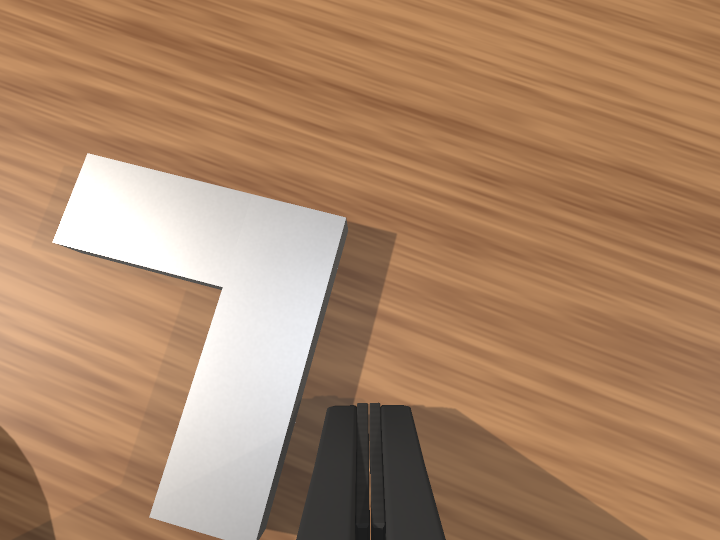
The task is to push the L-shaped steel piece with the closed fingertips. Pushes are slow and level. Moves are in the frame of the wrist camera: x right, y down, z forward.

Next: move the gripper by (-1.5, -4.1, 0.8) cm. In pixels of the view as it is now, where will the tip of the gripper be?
(305, 237)

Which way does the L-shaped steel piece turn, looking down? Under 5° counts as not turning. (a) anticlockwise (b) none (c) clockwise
a

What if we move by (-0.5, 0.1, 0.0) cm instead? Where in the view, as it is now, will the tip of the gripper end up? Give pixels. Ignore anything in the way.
(346, 422)
